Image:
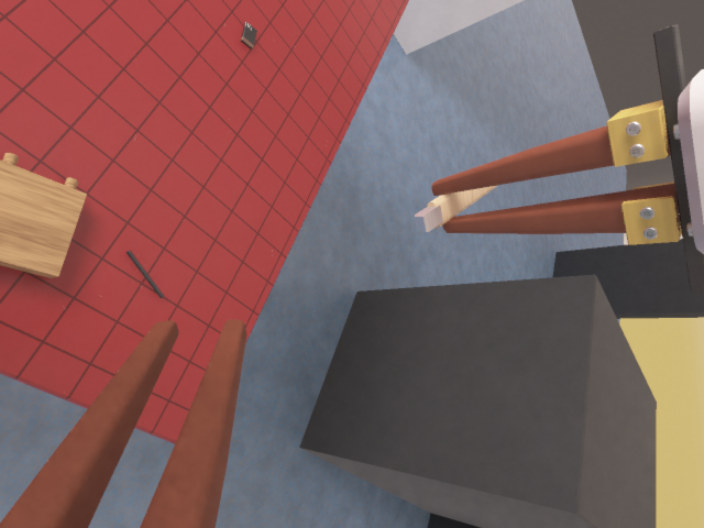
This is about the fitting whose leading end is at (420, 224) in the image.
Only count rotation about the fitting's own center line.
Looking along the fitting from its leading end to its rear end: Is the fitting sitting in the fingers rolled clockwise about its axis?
Yes

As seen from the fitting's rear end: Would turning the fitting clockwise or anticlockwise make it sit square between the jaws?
Clockwise
